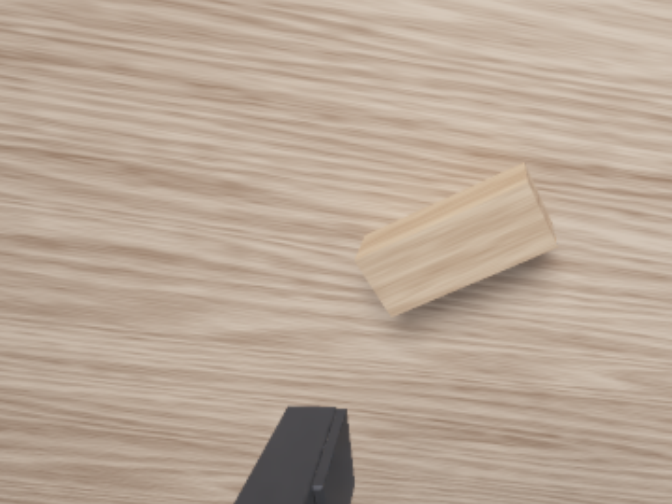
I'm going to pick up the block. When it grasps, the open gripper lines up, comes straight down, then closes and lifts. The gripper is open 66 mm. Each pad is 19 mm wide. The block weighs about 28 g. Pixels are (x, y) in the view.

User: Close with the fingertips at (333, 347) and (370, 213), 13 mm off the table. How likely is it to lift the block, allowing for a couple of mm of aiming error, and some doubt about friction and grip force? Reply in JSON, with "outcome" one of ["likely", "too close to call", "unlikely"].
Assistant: {"outcome": "unlikely"}
